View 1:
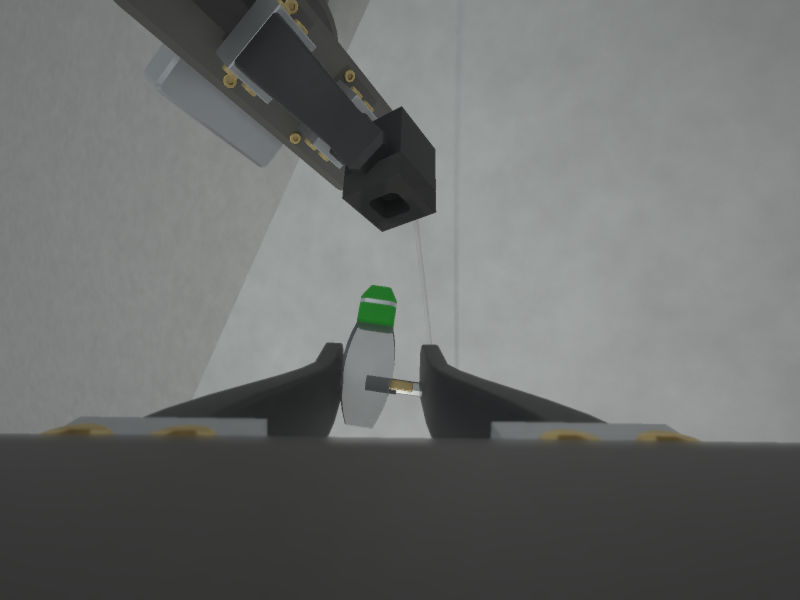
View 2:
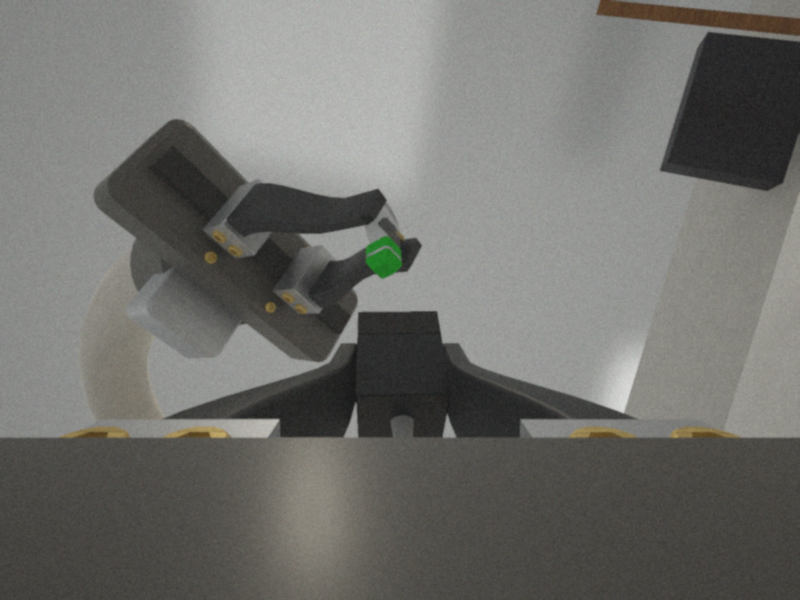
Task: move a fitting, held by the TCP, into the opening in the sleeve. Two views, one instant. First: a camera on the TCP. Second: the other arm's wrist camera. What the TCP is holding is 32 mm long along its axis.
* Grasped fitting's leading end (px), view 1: (381, 290)
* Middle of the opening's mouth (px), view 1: (390, 206)
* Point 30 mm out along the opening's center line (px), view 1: (386, 306)
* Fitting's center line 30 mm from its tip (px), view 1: (360, 415)
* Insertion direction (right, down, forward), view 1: [0.02, -0.90, 0.43]
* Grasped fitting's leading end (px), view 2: (384, 271)
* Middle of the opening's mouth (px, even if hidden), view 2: (396, 337)
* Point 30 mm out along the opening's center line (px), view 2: (391, 264)
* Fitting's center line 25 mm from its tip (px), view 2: (382, 216)
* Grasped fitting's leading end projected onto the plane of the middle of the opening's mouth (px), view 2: (387, 337)
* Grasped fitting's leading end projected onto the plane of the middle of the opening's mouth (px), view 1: (385, 202)
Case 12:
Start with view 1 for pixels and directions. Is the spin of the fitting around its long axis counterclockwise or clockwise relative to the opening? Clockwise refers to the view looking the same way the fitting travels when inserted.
Clockwise
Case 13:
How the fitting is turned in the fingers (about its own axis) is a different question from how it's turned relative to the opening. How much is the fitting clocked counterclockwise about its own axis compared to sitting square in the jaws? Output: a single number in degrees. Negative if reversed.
0
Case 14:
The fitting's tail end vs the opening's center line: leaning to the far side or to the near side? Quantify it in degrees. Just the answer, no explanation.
Far side, 4°
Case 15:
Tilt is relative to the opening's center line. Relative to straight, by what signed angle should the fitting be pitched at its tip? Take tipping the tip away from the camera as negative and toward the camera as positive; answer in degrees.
-4°
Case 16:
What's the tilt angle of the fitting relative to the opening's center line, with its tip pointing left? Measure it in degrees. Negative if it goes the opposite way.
-6
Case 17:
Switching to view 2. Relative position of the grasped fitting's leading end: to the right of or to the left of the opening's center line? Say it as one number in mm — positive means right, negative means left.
-2.3
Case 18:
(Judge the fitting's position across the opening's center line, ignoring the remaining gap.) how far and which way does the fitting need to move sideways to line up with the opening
2.3 mm right
